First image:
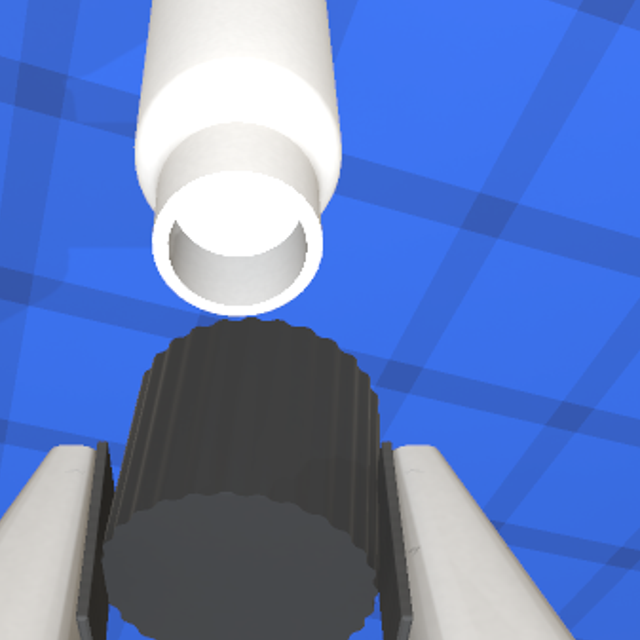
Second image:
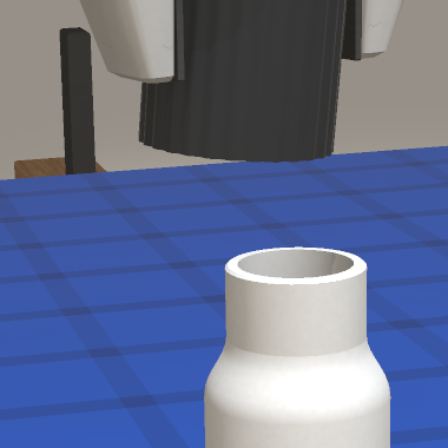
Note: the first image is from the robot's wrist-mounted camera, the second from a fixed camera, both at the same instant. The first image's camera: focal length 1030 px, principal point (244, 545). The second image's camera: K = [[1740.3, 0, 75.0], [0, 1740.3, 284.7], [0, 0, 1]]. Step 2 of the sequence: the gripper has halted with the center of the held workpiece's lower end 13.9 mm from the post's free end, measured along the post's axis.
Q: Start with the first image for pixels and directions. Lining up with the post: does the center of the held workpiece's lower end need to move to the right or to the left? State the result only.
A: Left
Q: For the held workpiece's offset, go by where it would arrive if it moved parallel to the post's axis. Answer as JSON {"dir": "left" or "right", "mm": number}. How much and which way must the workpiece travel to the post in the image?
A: {"dir": "left", "mm": 2.1}
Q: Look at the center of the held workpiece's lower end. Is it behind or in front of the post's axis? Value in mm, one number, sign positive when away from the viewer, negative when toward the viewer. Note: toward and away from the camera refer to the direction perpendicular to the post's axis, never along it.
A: 10.2
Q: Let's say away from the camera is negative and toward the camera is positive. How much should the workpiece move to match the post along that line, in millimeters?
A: +10.2 mm
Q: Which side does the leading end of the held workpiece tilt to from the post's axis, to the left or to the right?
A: Right
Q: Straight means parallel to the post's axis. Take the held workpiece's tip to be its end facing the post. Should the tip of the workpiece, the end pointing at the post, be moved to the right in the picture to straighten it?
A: No
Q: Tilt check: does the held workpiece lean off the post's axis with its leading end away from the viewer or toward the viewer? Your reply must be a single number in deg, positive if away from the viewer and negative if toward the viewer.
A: 2
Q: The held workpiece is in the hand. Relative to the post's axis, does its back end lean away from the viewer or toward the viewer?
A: Toward
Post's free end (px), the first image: (237, 250)
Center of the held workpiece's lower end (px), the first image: (258, 415)
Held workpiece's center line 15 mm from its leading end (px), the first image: (244, 524)
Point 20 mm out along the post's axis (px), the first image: (236, 382)
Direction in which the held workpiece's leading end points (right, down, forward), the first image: [0.09, -0.76, 0.64]
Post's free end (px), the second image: (295, 263)
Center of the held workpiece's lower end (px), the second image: (235, 145)
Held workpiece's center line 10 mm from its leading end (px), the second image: (241, 66)
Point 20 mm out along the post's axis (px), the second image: (293, 105)
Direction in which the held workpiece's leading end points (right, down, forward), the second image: [-0.05, 0.97, 0.24]
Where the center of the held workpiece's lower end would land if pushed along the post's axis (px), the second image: (237, 250)
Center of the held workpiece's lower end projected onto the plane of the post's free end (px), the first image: (257, 328)
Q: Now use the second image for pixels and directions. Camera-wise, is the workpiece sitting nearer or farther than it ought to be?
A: farther
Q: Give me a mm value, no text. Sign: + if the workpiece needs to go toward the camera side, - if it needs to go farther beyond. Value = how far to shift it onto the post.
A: 7.4
